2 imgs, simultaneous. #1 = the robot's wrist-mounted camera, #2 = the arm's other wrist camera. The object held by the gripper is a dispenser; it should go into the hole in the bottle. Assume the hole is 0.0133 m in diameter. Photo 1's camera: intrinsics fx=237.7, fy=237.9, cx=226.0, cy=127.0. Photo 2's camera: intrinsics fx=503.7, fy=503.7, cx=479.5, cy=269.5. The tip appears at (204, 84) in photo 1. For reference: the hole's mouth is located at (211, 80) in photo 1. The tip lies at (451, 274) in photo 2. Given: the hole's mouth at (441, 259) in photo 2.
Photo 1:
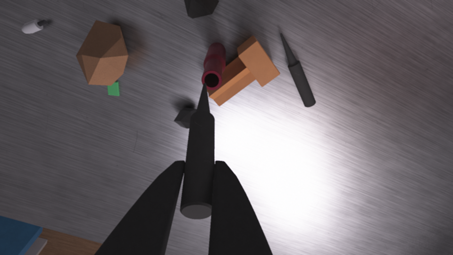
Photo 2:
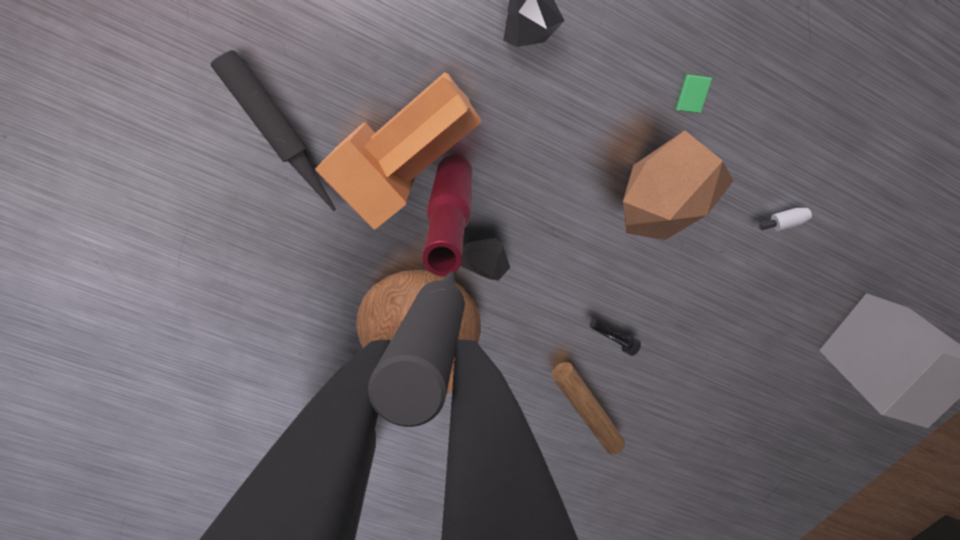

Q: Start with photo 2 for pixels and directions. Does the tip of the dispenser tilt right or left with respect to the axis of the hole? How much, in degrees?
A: 4° right
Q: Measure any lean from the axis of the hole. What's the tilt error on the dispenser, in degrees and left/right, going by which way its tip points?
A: 4° right
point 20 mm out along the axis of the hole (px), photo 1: (210, 87)
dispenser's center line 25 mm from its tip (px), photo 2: (445, 289)
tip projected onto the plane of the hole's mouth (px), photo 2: (452, 261)
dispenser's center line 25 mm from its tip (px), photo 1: (203, 102)
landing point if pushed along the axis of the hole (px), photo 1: (206, 79)
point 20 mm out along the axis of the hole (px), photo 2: (438, 280)
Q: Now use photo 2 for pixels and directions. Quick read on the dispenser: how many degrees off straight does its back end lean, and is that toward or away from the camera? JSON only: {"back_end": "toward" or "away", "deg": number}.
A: {"back_end": "toward", "deg": 15}
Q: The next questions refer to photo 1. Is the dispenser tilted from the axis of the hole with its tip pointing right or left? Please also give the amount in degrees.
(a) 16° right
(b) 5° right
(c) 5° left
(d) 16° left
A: c
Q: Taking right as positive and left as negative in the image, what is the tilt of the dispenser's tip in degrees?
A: -5°
